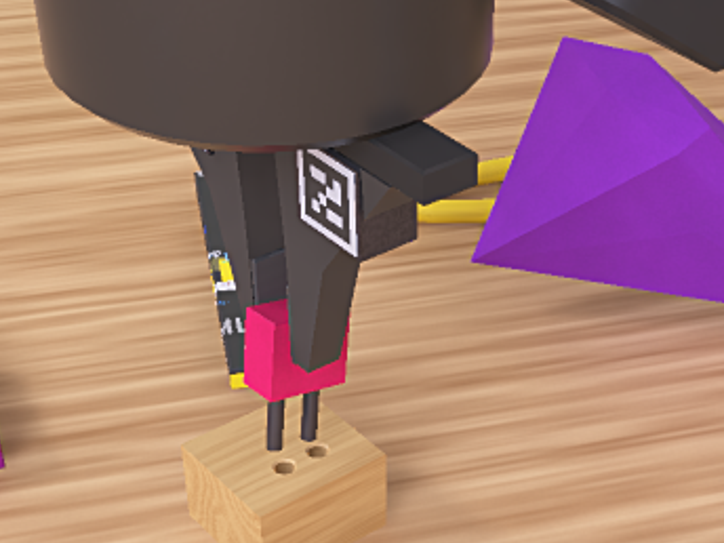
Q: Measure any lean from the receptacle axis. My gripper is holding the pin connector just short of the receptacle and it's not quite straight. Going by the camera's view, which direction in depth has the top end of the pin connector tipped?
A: Away from the camera
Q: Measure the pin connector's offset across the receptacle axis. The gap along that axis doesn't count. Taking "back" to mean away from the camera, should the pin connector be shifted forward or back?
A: back
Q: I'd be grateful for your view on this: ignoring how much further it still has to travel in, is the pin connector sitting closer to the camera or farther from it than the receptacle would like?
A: closer
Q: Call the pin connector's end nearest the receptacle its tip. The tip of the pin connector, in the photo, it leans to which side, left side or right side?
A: left
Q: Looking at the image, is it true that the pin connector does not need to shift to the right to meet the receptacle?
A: No
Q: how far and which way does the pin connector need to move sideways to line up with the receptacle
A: 2 mm right
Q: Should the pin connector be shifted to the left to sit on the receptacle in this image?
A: No
